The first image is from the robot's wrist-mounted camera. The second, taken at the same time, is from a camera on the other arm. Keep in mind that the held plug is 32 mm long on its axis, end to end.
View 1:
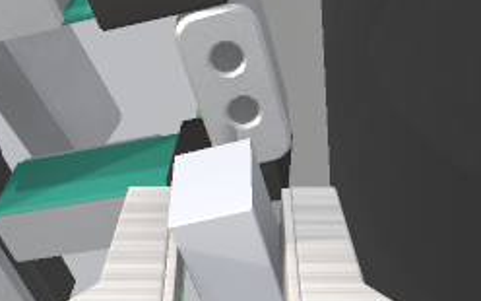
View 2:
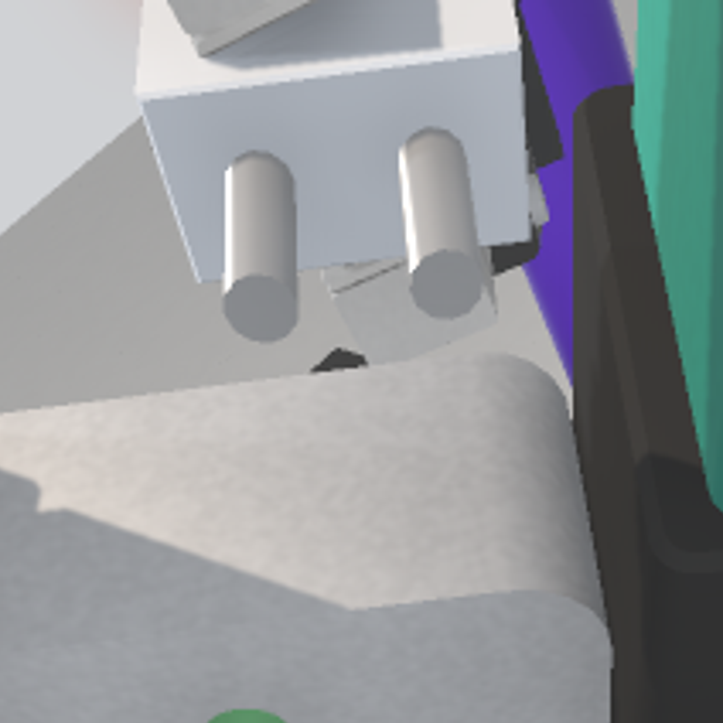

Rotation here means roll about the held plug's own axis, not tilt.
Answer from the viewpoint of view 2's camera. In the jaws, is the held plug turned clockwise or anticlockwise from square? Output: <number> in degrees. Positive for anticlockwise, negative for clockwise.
-16.2
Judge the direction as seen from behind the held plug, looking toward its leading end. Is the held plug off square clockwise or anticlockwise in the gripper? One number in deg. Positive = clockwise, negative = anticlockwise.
-16.2
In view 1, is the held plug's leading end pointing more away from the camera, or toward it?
Away
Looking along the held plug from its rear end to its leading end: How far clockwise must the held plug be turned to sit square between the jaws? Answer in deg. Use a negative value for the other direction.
+16.2
